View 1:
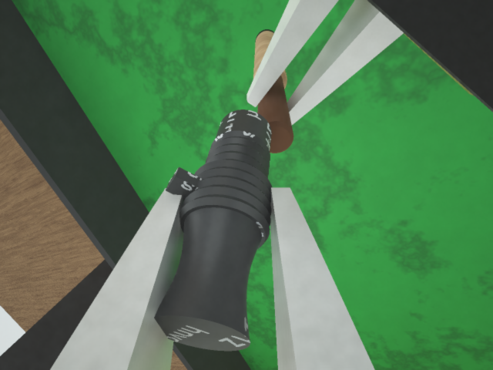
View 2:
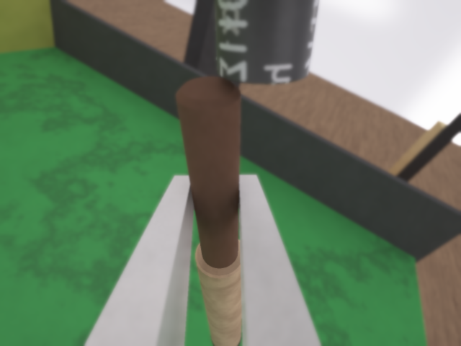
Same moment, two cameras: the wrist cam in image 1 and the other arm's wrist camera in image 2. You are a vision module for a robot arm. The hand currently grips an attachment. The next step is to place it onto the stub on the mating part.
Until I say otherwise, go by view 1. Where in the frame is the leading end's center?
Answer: [245, 132]

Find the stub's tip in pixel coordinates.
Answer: [275, 139]

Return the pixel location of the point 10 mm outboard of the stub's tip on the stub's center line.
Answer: [276, 156]

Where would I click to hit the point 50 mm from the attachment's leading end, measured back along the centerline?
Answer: [208, 294]

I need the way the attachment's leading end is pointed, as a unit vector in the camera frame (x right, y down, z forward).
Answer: [0.14, -0.71, 0.69]

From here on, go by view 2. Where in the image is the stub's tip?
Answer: [207, 87]

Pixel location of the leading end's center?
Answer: [262, 72]

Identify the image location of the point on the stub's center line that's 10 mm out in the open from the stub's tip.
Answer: [203, 24]

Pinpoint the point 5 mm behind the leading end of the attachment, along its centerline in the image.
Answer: [263, 41]

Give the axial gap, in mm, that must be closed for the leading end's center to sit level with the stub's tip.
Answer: 1.4 mm

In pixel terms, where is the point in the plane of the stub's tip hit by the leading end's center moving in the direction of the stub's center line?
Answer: [261, 80]

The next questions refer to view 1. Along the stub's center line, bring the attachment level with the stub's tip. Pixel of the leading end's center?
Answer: [245, 130]

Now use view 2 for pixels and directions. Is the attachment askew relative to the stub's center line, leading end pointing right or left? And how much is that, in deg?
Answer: Right, 0.1°

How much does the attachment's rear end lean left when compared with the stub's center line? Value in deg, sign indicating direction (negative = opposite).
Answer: 0.1

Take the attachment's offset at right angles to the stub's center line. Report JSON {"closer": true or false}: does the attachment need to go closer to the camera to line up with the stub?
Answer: {"closer": true}

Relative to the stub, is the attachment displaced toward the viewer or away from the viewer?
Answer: Away from the viewer

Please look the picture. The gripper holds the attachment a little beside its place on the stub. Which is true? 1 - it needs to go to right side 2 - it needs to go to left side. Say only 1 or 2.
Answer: 2

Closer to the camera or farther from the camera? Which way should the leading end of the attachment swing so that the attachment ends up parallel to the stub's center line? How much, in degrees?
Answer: Farther, 9.6°

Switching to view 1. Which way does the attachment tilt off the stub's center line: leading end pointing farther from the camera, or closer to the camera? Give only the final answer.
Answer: Closer

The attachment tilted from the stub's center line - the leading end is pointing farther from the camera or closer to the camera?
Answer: Closer
